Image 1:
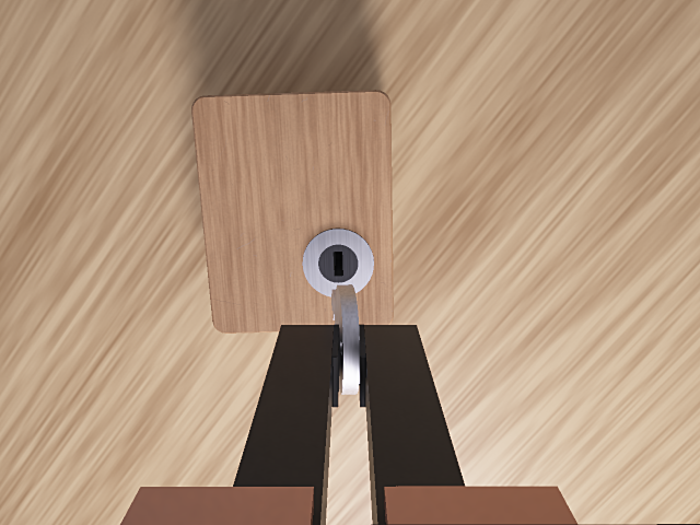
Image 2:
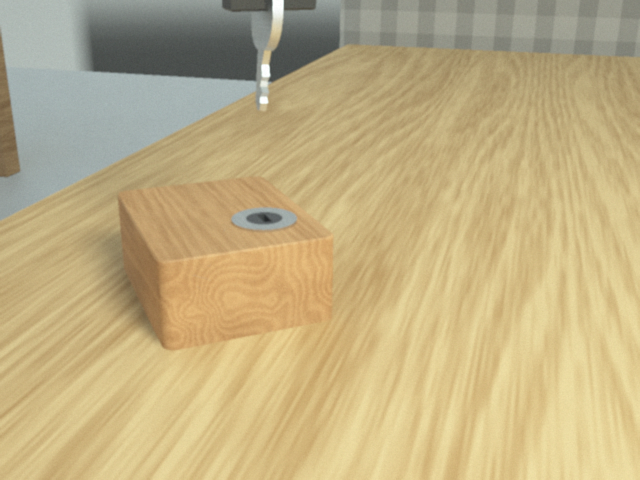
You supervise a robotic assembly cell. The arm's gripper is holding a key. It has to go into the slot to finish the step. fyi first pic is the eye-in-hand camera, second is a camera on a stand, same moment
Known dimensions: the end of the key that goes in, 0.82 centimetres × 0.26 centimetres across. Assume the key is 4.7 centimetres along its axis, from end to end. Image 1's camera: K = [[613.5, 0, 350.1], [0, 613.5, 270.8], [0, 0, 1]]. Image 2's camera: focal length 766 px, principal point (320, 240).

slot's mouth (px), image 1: (338, 263)
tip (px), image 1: (335, 300)
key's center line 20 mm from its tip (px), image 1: (341, 321)
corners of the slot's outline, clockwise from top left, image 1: (333, 251), (342, 251), (343, 275), (334, 276)
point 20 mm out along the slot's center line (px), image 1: (337, 280)
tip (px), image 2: (261, 110)
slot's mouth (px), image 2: (264, 218)
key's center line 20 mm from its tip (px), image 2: (264, 54)
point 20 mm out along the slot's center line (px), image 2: (263, 168)
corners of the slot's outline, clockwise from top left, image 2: (256, 215), (264, 214), (272, 221), (264, 222)
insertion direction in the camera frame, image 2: [-0.01, 0.93, 0.37]
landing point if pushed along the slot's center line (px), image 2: (263, 217)
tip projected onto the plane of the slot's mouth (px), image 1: (338, 261)
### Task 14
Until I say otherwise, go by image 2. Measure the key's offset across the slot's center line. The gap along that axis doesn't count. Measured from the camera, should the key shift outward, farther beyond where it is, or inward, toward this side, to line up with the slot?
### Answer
Inward
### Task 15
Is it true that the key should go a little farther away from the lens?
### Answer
No
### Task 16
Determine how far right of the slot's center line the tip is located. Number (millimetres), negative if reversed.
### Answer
0
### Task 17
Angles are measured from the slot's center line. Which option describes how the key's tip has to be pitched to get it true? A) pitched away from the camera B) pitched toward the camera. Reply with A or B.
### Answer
A
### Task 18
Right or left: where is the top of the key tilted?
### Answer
right
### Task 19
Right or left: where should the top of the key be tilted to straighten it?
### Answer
left
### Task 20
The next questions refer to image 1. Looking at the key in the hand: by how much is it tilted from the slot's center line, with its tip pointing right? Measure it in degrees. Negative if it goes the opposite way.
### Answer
-5
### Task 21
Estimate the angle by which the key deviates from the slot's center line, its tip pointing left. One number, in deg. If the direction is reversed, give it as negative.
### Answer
5
